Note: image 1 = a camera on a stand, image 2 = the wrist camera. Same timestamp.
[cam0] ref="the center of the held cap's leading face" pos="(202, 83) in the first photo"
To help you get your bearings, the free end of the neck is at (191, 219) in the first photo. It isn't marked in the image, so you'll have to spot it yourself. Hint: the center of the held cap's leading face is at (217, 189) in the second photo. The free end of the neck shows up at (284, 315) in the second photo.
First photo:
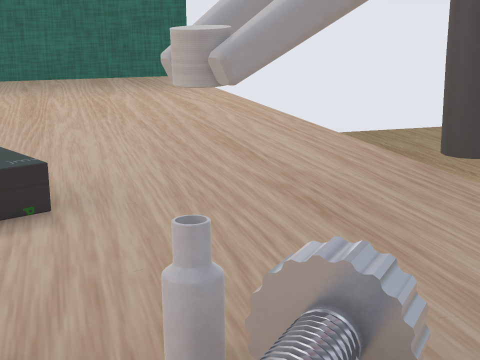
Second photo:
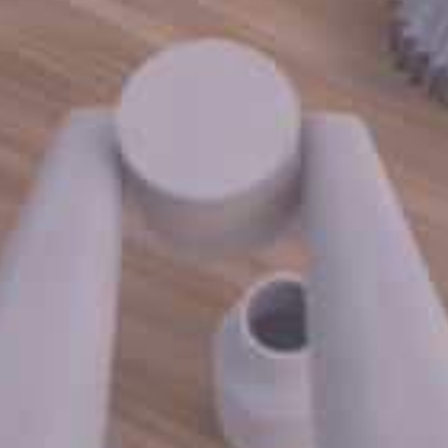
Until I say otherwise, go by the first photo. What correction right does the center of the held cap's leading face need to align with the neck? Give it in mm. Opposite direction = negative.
-4.6

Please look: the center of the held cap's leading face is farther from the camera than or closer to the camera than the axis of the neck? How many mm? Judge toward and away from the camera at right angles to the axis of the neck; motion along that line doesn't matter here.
Closer, 6.4 mm

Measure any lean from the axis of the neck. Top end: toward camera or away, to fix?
away

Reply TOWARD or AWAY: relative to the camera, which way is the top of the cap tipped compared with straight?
TOWARD
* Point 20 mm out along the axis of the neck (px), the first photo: (189, 156)
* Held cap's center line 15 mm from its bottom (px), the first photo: (200, 30)
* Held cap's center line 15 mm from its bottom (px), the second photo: (207, 120)
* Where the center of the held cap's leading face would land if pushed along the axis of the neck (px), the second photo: (224, 314)
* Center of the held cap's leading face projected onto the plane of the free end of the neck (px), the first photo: (206, 225)

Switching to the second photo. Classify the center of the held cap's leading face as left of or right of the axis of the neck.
Left

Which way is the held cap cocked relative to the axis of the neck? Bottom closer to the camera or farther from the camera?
Closer

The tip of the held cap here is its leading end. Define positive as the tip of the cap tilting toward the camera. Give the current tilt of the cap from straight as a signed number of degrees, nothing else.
3
